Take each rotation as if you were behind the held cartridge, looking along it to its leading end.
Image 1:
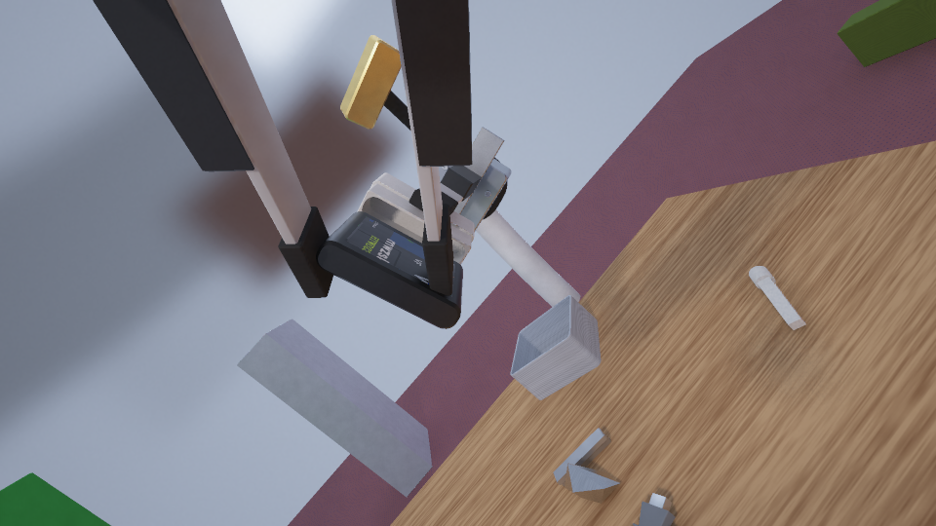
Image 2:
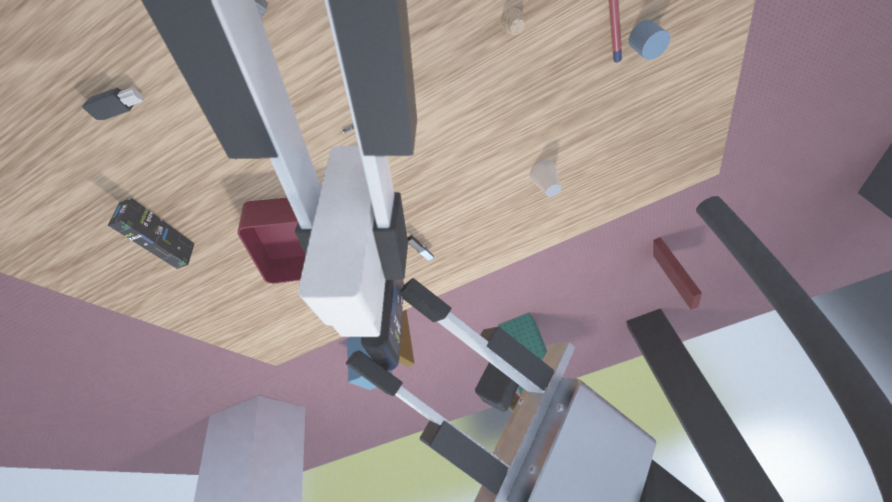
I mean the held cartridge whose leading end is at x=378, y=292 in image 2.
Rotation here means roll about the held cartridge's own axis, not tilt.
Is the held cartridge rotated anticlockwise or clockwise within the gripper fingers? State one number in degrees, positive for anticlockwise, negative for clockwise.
-32
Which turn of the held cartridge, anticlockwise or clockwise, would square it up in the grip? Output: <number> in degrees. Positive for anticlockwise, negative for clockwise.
32
